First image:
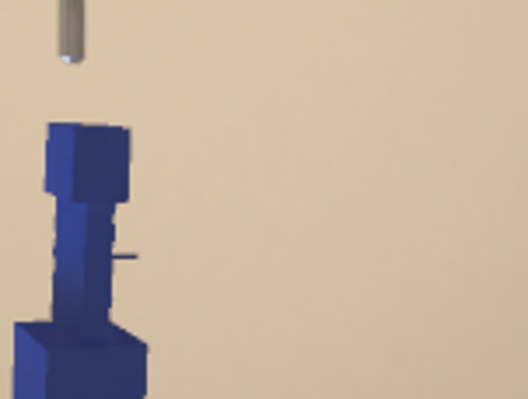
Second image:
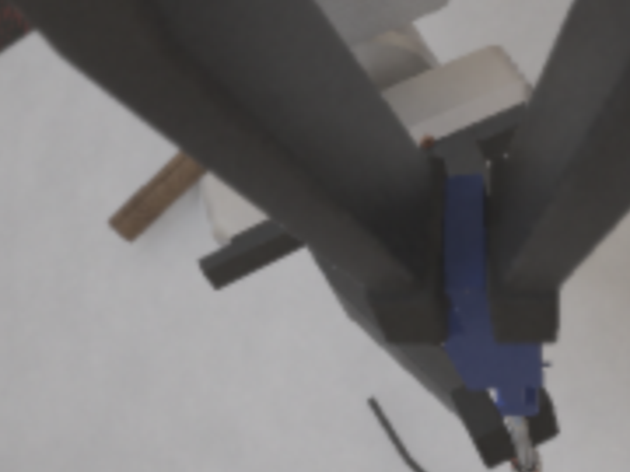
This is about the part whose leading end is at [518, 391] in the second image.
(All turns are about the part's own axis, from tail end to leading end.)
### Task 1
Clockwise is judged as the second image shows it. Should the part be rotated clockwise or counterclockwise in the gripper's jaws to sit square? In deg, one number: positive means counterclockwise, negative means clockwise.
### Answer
-3
